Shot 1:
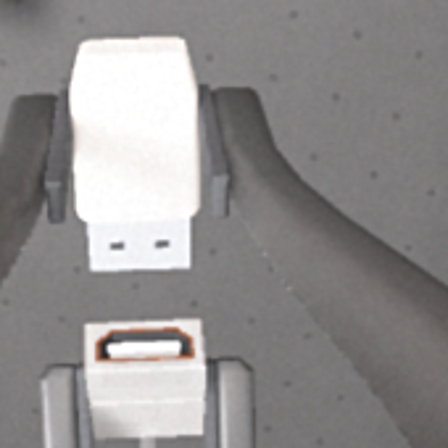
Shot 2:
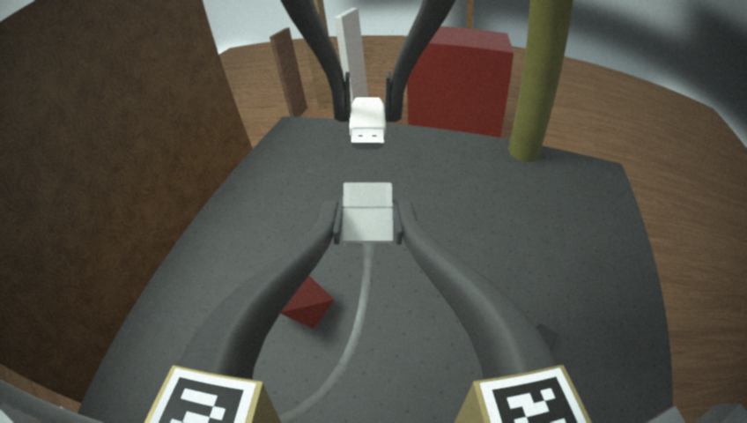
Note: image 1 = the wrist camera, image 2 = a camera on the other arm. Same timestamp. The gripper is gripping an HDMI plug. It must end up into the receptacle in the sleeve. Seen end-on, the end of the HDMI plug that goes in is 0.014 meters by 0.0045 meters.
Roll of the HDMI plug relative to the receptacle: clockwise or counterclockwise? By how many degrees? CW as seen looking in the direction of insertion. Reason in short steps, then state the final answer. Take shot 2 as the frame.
Across its tip, its midline runs from [351, 146] to [383, 146]
Matched to the receptacle, that would run from [351, 146] to [383, 146]
So it's rolled about 0°
Final answer: 0 degrees

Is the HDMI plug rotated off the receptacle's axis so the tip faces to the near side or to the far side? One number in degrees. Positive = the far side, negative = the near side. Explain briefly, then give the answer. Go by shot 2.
Tip at [367, 146]
30 mm back along its center line: [367, 105]
If it were straight, that would be at [367, 92]
The difference has a component of 10.9 px to the far side
At about 1.18 px/mm, that's 10.9 / 1.18 = 9.2 mm
Its tail end leans asin(9.2 / 30) = 18° that way, so its tip points to the near side
Final answer: -18

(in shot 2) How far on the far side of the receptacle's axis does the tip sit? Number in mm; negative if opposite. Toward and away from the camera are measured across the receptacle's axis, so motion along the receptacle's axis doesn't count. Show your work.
Shot 2: tip at [367, 146], receptacle at [367, 186]
Shot 1: tip at [140, 261], receptacle at [144, 344]
Let g be the gap along the axis, d the offset away from shot 2's camera, and s the offset to the right in shot 2
s ≈ -0.1 mm
In shot 2 it looks 18.0 mm out along the axis: 0.94 g - 0.35 d = 18.0
In shot 1 it looks 12.1 mm out along the axis: 0.54 g + 0.84 d - 0.01 s = 12.1
Solving: g = 19.8 mm, d = 1.7 mm
Final answer: 1.7

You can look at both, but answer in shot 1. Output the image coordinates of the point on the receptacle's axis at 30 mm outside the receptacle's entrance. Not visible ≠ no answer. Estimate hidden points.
[138, 223]

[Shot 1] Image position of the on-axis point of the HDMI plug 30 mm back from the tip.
[133, 68]

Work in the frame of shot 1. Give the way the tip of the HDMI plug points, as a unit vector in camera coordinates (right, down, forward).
[0.04, 0.90, 0.43]

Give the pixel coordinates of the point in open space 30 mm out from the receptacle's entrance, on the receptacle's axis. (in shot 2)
[367, 124]

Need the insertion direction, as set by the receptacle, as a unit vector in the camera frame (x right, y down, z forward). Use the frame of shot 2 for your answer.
[0.00, 0.96, -0.28]

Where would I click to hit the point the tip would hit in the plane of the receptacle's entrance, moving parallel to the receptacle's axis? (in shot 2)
[367, 188]

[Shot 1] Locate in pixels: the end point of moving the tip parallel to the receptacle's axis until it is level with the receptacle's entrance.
[143, 336]

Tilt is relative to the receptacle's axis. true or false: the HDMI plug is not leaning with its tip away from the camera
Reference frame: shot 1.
true
